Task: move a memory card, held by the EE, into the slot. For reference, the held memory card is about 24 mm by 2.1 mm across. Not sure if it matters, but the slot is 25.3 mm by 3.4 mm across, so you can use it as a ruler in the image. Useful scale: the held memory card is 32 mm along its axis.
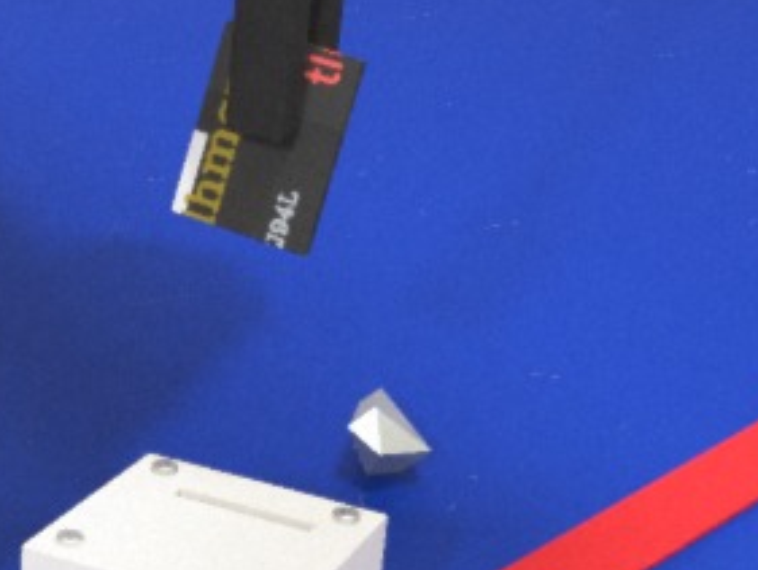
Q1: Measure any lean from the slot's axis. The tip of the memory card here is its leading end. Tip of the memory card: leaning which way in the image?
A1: Left

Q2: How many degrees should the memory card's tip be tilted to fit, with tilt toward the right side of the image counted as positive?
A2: 11.3°

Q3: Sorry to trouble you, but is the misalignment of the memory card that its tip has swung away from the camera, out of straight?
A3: No

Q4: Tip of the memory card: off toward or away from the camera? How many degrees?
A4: Toward, 8.6°

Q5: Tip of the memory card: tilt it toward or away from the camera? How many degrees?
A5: Away, 8.6°

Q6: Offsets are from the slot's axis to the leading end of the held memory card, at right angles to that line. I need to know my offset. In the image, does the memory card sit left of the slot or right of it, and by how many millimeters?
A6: Left of it, 5 mm

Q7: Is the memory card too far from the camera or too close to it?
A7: Too far from the camera, by 2 mm.

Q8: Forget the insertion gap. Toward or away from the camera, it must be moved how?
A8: Toward the camera
